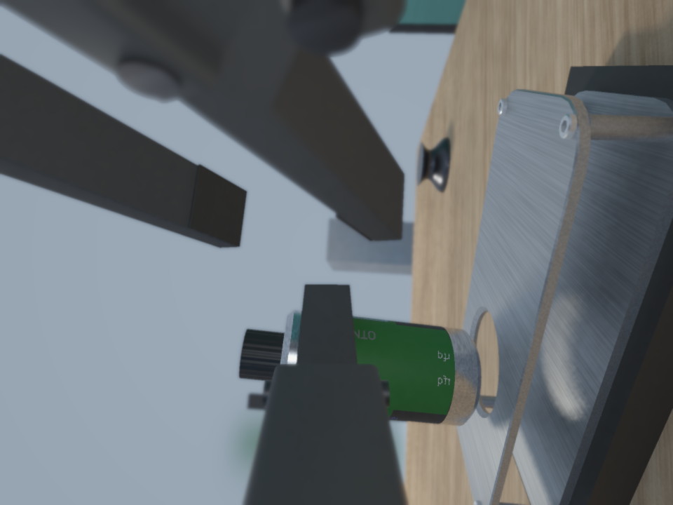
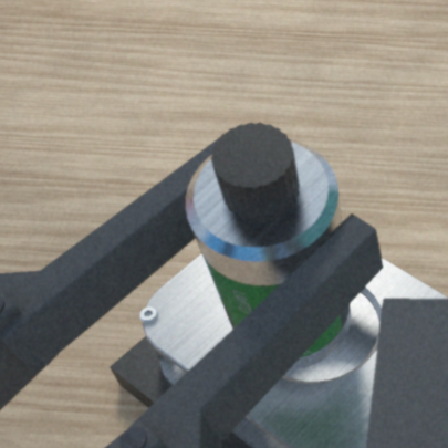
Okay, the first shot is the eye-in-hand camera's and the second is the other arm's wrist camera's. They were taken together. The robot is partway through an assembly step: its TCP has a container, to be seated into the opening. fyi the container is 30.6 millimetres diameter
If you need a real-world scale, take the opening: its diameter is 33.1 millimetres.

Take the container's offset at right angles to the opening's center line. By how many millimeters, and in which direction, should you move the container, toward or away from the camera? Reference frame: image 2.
0.7 mm away from the camera
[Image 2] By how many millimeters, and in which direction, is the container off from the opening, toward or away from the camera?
0.7 mm toward the camera
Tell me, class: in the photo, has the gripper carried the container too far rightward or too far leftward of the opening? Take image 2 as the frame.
It has carried it too far leftward.
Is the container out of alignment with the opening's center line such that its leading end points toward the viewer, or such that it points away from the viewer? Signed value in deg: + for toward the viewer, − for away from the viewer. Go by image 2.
-10
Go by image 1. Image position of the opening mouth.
(481, 360)
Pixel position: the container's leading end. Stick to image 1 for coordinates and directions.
(463, 376)
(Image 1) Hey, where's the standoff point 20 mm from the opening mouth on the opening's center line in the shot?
(421, 356)
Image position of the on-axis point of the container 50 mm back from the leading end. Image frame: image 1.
(311, 360)
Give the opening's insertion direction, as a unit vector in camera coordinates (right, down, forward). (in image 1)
[1.00, 0.05, -0.07]
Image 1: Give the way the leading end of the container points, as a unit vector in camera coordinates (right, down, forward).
[0.99, 0.13, 0.09]
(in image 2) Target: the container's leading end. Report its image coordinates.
(293, 318)
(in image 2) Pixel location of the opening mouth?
(317, 325)
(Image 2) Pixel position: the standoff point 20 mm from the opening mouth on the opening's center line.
(309, 280)
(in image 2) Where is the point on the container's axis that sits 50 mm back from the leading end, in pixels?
(267, 215)
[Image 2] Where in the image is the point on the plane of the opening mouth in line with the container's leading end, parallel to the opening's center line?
(296, 332)
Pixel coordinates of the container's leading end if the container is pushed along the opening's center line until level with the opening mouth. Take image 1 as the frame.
(483, 377)
